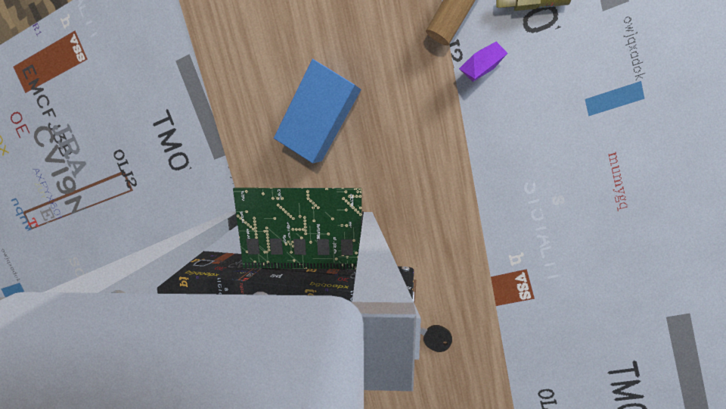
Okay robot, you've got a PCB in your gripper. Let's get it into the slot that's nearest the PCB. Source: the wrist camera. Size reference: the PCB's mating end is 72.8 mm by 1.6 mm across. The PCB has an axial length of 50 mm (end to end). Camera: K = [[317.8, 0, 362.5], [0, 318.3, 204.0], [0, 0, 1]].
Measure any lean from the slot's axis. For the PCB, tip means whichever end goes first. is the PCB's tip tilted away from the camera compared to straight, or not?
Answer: yes
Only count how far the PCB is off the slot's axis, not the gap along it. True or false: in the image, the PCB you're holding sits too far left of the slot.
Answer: True
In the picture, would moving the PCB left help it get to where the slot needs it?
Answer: No
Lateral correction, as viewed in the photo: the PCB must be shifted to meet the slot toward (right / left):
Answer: Right
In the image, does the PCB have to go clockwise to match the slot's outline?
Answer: Yes.
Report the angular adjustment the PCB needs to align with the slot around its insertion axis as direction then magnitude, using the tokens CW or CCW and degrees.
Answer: CW 9
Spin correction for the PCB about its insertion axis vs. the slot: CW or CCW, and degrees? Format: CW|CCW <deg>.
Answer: CW 9
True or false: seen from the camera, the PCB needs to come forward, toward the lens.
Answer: False
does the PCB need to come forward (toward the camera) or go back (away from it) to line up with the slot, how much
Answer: back, 3 mm
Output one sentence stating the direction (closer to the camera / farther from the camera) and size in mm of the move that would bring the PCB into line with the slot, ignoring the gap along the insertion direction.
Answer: Move it 3 mm farther from the camera.
